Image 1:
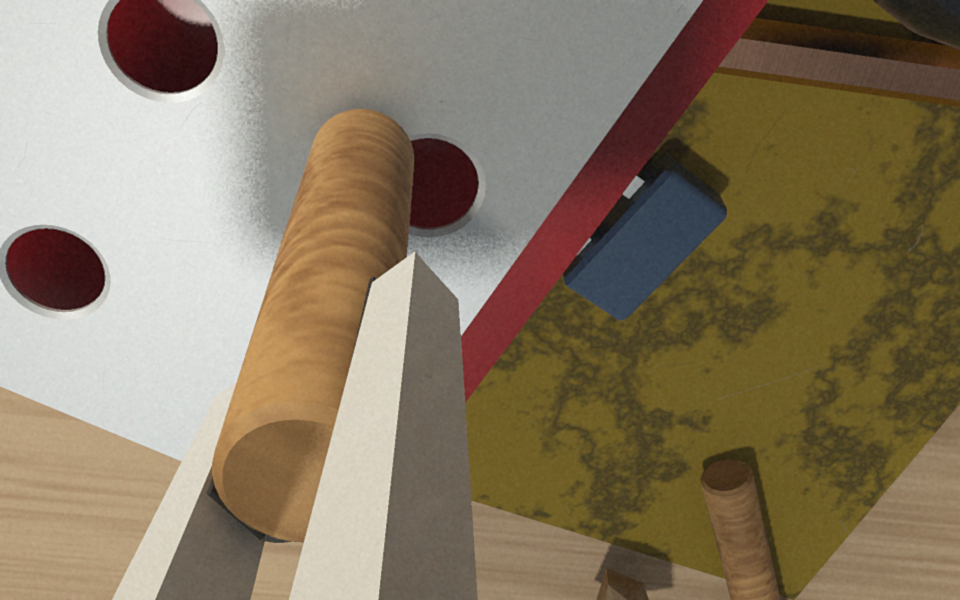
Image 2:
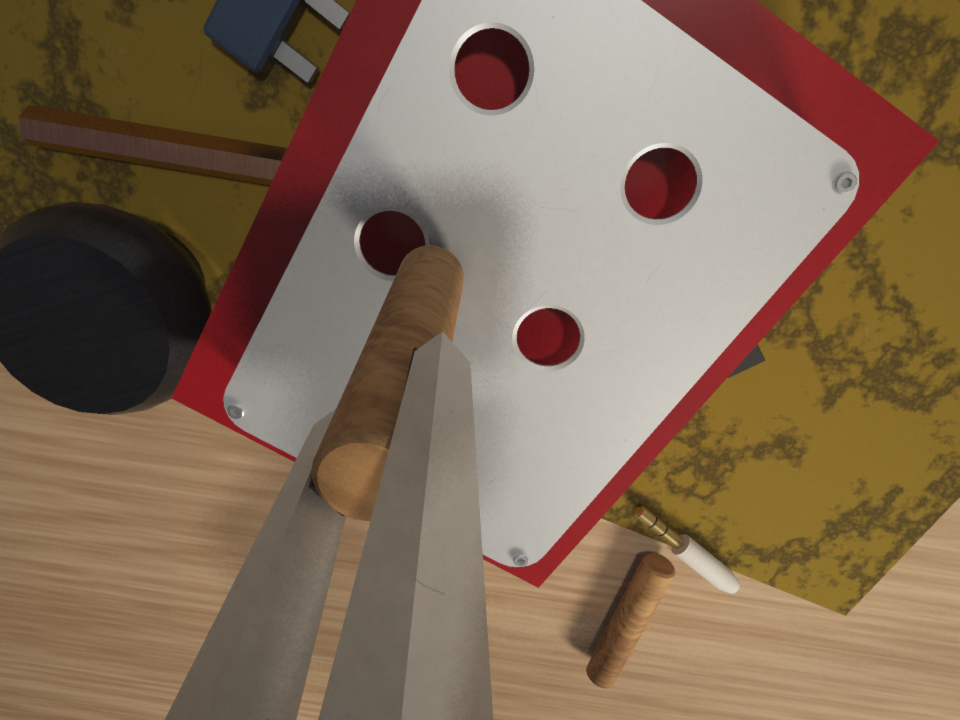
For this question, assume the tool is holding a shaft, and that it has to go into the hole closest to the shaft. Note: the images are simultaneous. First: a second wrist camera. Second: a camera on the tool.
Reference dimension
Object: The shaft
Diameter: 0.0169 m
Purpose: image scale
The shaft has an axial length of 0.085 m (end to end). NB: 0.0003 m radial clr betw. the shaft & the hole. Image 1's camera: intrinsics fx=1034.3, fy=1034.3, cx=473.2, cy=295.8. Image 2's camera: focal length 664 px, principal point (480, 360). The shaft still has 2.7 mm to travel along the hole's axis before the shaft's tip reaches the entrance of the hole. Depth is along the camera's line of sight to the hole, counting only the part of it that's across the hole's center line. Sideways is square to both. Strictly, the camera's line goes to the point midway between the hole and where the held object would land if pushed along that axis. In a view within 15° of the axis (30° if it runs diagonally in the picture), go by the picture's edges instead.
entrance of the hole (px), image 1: (428, 186)
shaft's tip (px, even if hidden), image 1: (363, 155)
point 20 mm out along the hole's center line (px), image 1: (427, 242)
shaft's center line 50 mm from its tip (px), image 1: (335, 302)
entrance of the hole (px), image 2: (391, 244)
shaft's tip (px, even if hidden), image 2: (432, 275)
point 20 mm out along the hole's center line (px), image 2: (376, 268)
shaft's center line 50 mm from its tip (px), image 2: (402, 368)
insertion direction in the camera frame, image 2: [0.06, -0.43, 0.90]
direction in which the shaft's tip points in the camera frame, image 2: [0.05, -0.47, 0.88]
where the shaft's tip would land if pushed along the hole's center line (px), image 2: (433, 272)
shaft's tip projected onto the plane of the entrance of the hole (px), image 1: (364, 149)

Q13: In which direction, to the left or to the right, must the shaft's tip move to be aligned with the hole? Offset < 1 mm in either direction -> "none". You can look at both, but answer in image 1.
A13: right

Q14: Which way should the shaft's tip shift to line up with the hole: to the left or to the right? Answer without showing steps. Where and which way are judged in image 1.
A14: right

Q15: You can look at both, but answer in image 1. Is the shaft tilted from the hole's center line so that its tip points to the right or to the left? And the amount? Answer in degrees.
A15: right, 1°

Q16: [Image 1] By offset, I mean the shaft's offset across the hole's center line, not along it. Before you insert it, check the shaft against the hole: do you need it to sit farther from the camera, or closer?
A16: Farther

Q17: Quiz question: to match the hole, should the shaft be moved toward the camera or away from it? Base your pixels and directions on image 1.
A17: Away from it

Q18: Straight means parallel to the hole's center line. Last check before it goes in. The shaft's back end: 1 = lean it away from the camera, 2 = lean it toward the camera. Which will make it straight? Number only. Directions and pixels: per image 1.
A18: 1

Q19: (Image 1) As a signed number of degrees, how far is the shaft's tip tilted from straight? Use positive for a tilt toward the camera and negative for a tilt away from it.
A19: -3°
